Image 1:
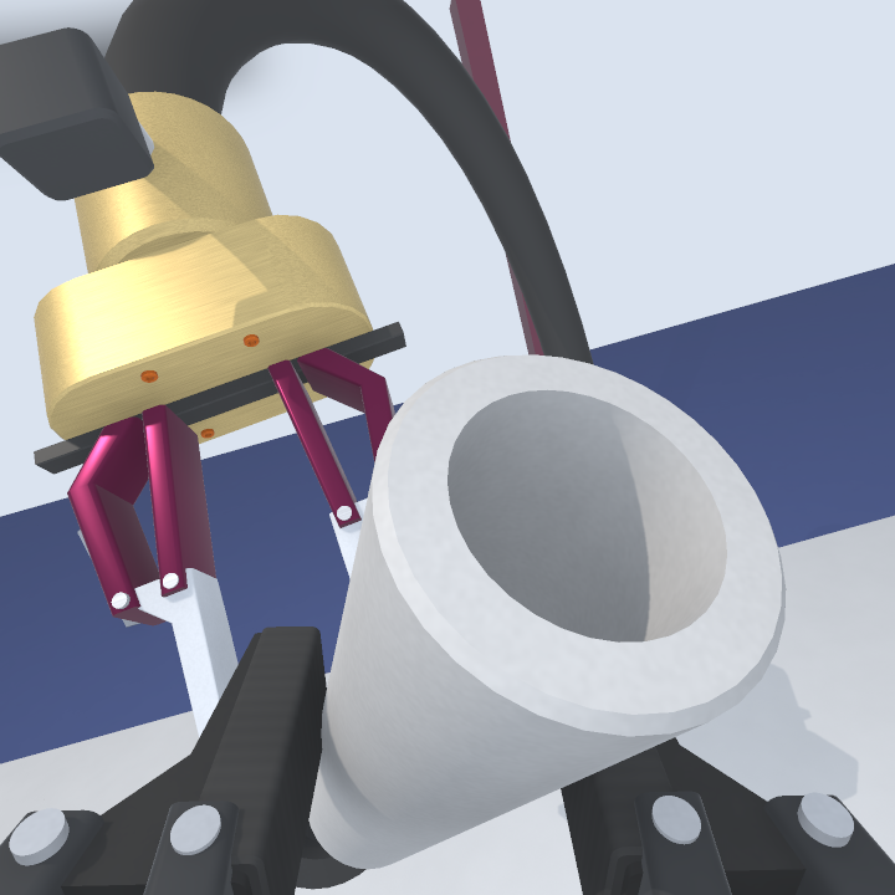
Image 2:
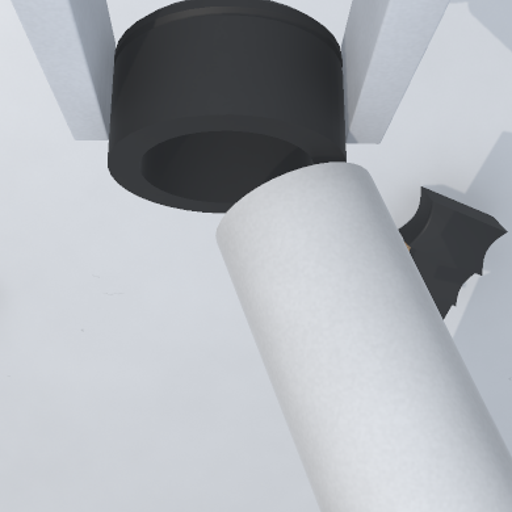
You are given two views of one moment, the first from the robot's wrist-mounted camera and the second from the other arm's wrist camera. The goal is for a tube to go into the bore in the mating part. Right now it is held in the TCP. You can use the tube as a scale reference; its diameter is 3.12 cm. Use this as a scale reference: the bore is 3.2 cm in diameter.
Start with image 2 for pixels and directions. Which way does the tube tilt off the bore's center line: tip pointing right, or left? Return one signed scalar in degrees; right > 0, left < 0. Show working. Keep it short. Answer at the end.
Tip at (294, 212)
50 mm back along its center line: (407, 468)
If it were straight, that would be at (299, 491)
The difference has a component of 106.0 px right
At about 6.15 px/mm, that's 106.0 / 6.15 = 17.2 mm
Its back end leans asin(17.2 / 50) = 20° that way, so its tip points left
=> -20
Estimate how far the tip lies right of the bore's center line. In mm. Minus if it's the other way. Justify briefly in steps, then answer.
Tip at (294, 212), bore at (226, 170)
Gap along the axis ≈ 5.8 mm
Pushed straight in, it lands at (294, 183)
Its miss has a component of 67.3 px right
Scale that way ≈ 5.37 px/mm
Offset = 67.3 / 5.37 = 12.5 mm
=> +12.5
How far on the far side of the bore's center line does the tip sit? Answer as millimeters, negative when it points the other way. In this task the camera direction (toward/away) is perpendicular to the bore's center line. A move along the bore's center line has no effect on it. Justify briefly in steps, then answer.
Image 2: tip at (294, 212), bore at (226, 170)
Image 1: tip at (372, 789), bore at (320, 782)
Let g be the gap along the axis, d the offset away from image 2's camera, and s the offset to the right in image 2
s ≈ 12.5 mm
In image 2 it looks 7.7 mm out along the axis: 0.91 g + 0.41 d - 0.02 s = 7.7
In image 1 it looks 5.7 mm across the axis (down is positive): 1.0 d - 0.05 s = 5.7
Solving: g = 5.9 mm, d = 6.3 mm
=> +6.3
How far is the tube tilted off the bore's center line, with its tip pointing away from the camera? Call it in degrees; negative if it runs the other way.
+7
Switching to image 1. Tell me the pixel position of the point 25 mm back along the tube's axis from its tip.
(387, 769)
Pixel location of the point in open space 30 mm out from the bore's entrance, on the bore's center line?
(284, 798)
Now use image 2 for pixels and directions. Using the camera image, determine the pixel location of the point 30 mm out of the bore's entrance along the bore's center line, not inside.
(224, 330)
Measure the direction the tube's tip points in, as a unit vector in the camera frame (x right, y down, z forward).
[-0.32, -0.83, 0.46]
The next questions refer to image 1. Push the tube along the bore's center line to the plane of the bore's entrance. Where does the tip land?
(376, 786)
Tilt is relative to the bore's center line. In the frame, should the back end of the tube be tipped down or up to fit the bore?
down
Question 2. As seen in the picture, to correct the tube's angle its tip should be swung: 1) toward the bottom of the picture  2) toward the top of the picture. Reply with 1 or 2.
2
